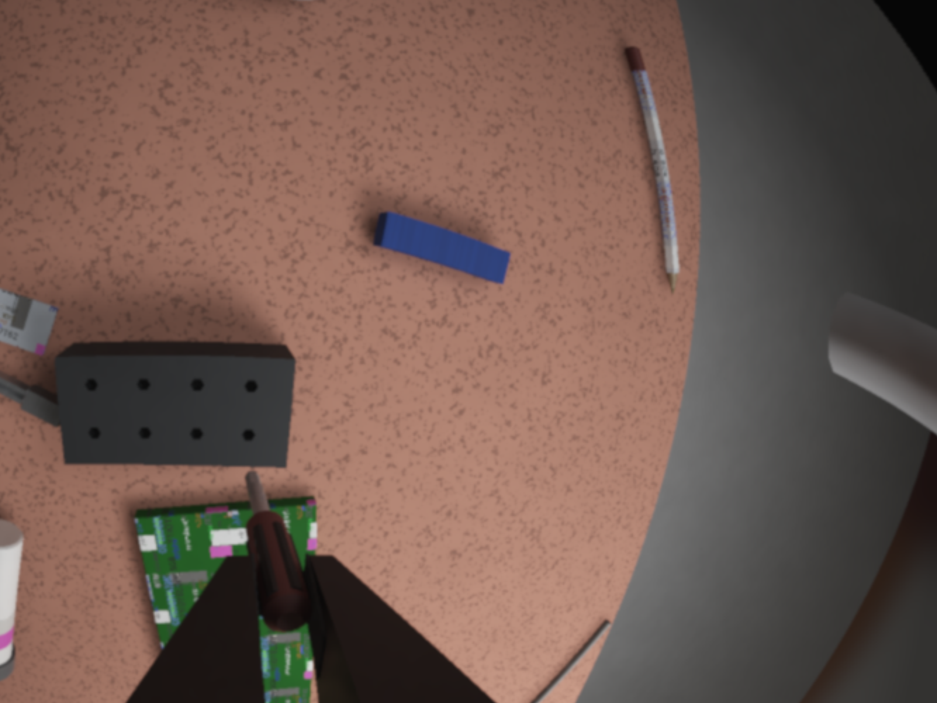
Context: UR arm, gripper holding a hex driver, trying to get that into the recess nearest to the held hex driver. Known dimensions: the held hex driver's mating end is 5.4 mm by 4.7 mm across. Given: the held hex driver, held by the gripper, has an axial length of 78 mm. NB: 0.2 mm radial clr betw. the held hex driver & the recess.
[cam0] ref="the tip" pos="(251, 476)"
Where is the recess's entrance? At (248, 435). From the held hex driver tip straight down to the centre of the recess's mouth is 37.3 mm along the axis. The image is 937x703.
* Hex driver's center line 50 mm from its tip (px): (272, 555)
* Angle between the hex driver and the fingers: 4 degrees
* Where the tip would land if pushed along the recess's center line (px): (246, 438)
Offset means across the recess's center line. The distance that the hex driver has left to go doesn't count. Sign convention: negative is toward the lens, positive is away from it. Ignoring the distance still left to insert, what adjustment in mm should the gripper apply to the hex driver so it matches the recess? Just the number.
-1
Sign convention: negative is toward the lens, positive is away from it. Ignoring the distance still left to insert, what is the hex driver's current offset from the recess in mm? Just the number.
1
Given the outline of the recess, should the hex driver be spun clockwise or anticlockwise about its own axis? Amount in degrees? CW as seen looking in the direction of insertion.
Unclear from this view: somewhere between 15 degrees clockwise and 13 degrees anticlockwise. A closer look or another angle would help.
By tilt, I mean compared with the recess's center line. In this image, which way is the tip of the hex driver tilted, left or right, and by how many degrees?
Left, 3 degrees
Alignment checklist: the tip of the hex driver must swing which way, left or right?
right
